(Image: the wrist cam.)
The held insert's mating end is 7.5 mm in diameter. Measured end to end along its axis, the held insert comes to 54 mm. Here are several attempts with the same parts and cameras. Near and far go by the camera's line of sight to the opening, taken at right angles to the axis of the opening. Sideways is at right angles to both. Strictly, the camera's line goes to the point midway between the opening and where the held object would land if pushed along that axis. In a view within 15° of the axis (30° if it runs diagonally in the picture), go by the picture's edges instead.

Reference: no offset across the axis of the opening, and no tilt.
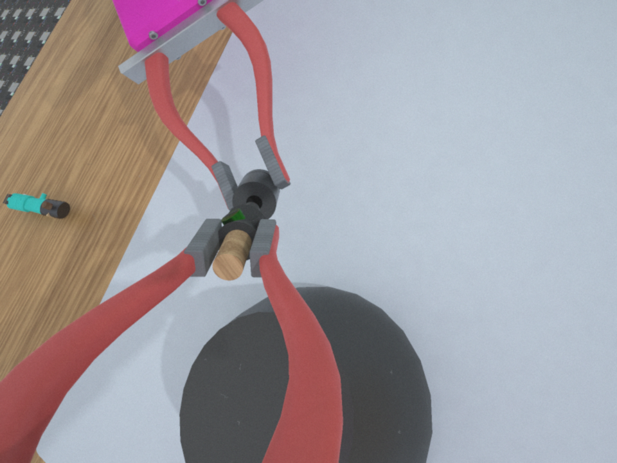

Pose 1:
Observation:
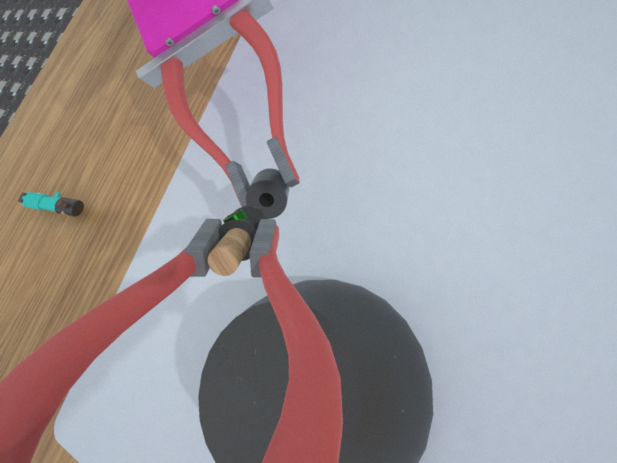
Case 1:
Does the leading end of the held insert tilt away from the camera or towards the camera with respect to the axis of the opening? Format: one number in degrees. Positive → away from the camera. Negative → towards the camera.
3
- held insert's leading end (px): x=257, y=213
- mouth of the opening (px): x=266, y=200
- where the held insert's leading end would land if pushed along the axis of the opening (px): x=262, y=198
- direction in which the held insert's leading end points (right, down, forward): [0.08, -0.35, 0.93]

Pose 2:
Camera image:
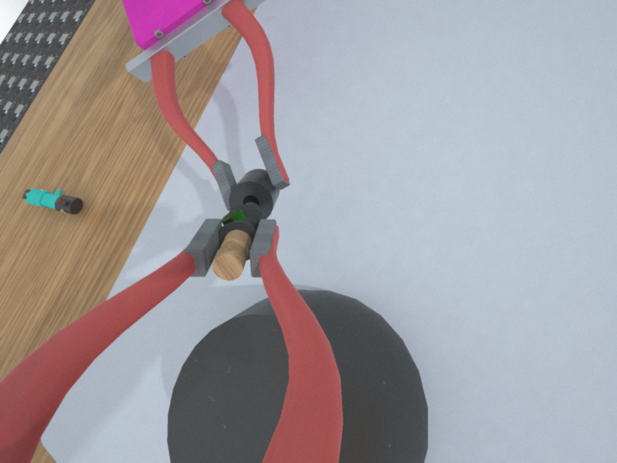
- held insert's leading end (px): x=251, y=209
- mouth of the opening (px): x=251, y=203
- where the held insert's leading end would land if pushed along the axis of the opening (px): x=254, y=205
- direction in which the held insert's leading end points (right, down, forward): [0.00, -0.42, 0.91]
